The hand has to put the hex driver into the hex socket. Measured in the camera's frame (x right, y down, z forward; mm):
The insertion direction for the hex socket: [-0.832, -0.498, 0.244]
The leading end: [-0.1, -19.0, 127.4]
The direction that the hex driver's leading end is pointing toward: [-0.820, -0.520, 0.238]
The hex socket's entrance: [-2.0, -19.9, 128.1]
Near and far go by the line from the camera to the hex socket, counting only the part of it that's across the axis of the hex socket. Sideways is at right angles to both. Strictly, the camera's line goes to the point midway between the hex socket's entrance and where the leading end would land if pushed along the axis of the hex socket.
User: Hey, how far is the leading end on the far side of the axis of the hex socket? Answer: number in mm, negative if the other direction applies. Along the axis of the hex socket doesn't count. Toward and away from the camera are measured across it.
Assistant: -0.1

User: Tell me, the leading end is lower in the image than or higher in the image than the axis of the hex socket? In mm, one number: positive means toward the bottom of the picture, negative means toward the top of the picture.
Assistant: -0.2

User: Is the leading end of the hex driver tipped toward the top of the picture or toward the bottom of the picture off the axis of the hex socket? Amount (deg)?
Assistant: 1° up

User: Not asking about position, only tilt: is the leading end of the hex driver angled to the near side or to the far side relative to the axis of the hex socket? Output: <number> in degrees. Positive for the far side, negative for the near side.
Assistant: 0
